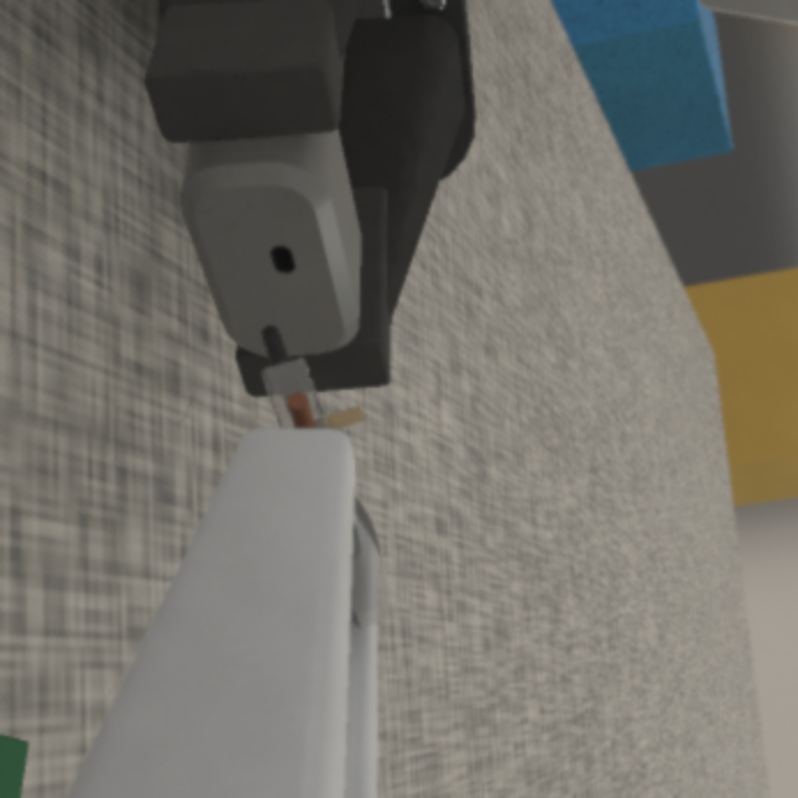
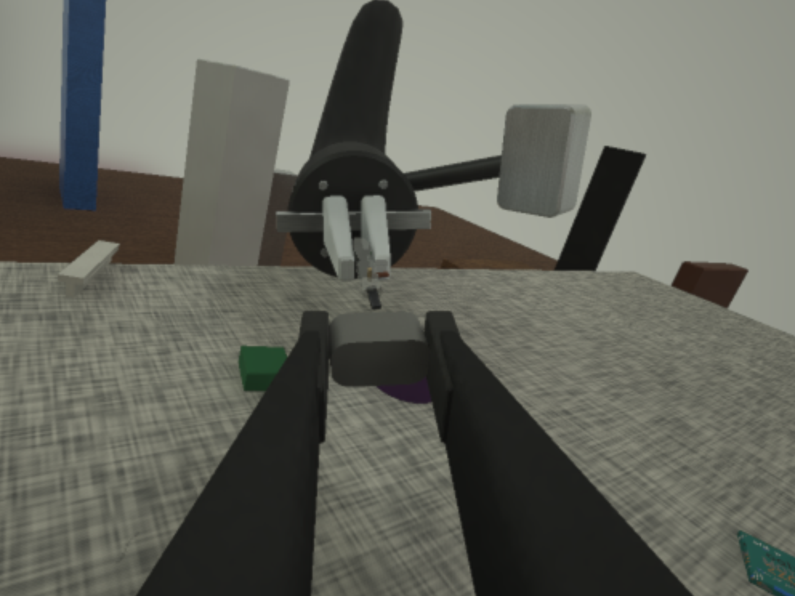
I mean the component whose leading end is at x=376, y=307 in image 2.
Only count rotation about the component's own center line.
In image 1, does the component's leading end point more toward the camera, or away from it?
Away
